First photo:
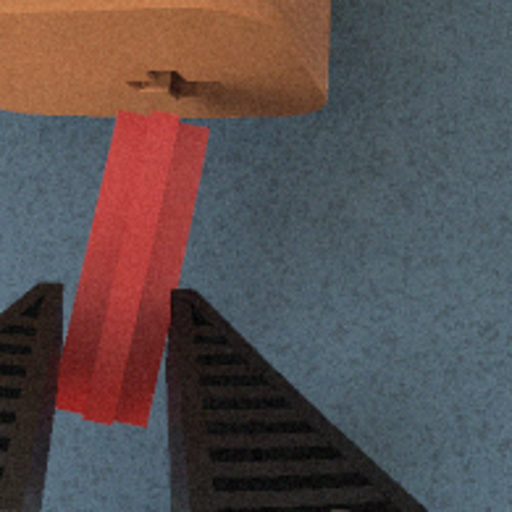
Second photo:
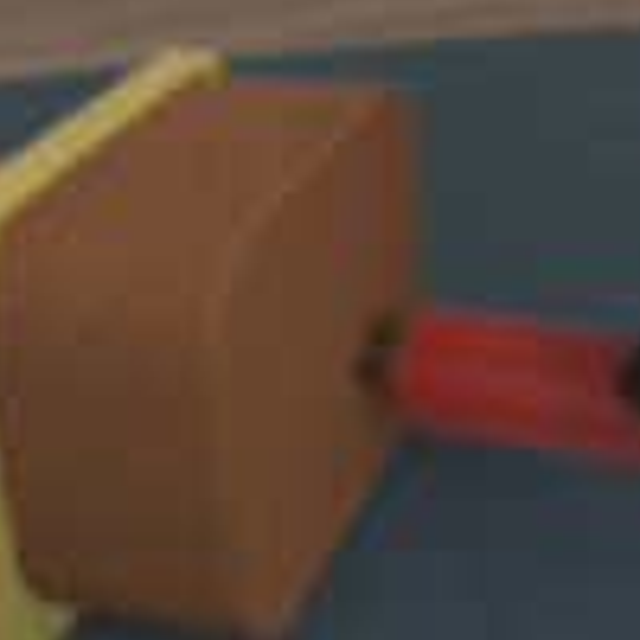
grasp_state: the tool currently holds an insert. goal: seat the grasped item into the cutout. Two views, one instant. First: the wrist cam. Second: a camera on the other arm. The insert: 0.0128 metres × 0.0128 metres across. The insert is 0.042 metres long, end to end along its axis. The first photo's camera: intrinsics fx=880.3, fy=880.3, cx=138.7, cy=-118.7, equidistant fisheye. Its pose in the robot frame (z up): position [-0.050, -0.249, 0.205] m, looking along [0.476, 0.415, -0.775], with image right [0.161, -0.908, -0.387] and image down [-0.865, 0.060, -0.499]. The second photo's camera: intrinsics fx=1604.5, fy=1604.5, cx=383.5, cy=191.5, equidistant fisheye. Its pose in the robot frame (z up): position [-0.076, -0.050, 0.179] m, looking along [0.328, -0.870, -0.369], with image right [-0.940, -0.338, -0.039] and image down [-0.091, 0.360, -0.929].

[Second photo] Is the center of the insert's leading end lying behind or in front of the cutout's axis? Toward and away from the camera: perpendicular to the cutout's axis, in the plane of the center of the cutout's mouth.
In front
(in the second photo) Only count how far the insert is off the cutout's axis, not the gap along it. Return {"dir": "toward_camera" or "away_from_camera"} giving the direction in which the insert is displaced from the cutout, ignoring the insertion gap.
{"dir": "toward_camera"}
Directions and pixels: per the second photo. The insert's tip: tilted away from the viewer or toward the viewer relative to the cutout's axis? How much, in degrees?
5 deg away
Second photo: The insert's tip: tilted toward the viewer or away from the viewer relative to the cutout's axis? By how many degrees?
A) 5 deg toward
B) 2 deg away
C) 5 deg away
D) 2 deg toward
C
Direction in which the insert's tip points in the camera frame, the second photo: [-0.92, -0.12, 0.37]
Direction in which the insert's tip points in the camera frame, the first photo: [0.21, -0.87, 0.45]
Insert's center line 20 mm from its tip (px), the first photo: (133, 261)
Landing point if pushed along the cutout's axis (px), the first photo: (167, 86)
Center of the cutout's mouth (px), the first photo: (177, 87)
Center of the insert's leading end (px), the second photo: (412, 363)
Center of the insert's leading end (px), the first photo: (163, 121)
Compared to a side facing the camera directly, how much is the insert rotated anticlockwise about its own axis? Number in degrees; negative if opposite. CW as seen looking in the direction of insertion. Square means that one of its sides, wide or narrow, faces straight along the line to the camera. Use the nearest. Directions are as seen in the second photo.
6
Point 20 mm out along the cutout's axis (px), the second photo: (543, 374)
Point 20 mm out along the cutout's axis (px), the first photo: (160, 226)
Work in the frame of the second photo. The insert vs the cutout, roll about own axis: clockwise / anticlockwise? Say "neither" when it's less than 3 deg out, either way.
Clockwise
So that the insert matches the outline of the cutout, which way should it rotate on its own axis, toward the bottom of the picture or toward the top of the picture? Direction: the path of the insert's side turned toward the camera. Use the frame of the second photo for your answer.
Down
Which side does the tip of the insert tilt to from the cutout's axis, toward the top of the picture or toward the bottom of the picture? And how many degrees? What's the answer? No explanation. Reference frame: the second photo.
3 deg up
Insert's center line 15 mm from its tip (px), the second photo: (539, 384)
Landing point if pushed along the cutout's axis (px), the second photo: (368, 358)
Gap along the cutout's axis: 5.2 mm
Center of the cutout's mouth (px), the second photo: (371, 355)
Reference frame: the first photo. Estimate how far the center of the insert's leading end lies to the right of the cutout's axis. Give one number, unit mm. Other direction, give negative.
-1.3
